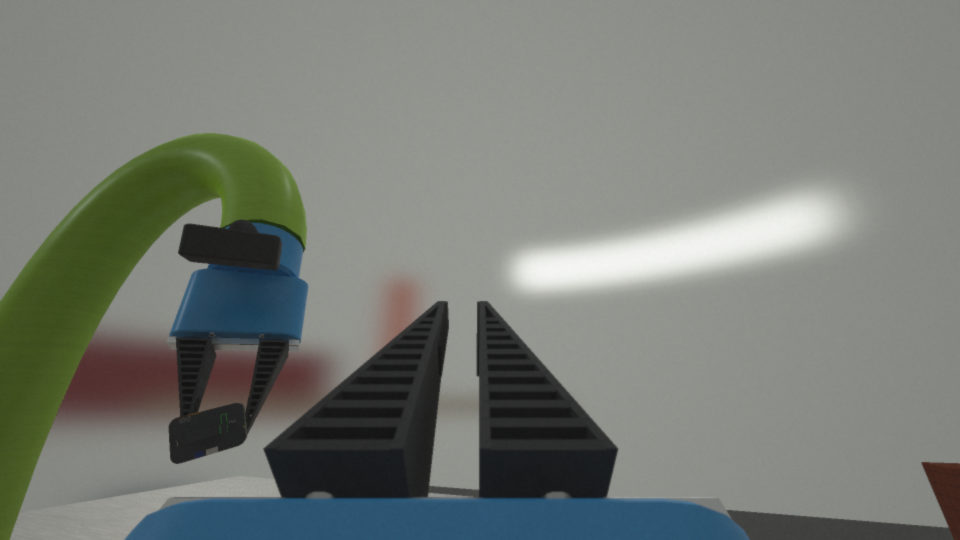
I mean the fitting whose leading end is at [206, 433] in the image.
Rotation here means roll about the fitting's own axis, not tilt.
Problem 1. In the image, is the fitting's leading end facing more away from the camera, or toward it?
toward
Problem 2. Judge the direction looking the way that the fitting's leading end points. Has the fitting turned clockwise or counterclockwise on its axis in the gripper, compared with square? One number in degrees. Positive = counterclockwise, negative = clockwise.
-14
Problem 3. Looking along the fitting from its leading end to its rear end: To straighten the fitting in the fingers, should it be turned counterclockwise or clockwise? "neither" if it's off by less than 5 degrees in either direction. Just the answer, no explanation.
clockwise
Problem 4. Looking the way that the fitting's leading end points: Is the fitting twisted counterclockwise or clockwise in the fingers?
clockwise
